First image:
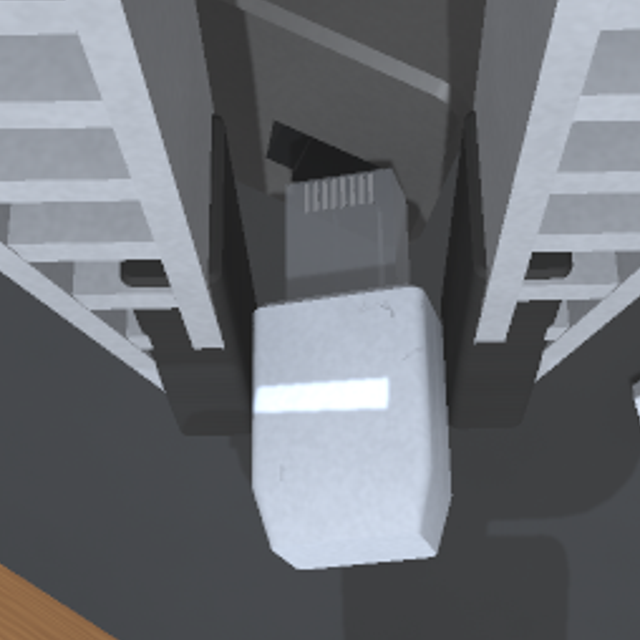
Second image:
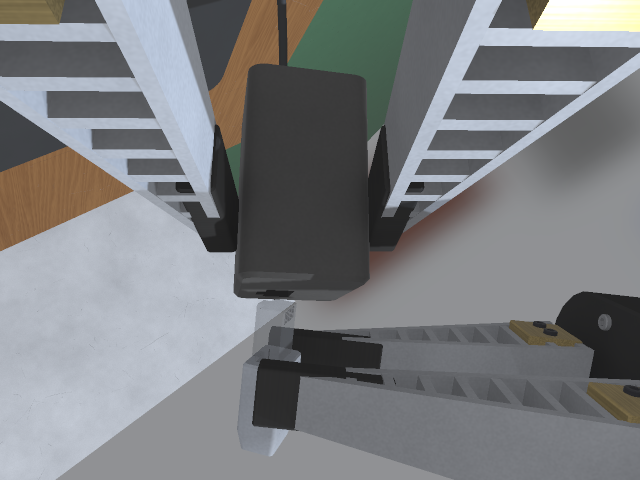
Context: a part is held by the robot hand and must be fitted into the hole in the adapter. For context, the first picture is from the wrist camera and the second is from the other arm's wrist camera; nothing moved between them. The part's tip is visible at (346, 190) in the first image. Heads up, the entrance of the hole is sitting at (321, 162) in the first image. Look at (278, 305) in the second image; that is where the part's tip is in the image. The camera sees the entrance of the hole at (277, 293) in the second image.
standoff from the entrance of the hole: 2.6 mm
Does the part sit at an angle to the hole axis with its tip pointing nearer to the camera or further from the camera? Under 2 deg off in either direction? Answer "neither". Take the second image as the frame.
nearer
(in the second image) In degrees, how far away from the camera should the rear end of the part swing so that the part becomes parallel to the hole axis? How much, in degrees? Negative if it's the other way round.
-22.5
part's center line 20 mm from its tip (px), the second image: (271, 373)
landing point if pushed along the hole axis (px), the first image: (355, 172)
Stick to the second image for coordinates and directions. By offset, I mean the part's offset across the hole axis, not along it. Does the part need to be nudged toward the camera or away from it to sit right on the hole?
Toward it
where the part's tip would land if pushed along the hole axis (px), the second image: (279, 295)
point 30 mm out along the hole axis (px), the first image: (209, 389)
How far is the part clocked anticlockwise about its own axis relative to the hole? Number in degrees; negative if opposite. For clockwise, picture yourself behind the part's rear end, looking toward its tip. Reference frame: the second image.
25.5
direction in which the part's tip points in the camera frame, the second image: [0.11, -0.98, -0.14]
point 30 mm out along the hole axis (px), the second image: (274, 411)
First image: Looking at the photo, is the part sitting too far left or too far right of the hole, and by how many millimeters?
Too far right, 3.8 mm
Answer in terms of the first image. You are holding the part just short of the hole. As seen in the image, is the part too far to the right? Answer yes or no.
Yes
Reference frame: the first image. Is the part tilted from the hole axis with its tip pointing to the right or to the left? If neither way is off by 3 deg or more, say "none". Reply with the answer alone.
left
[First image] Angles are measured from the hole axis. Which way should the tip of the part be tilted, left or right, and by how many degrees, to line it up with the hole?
Right, 22.8 degrees
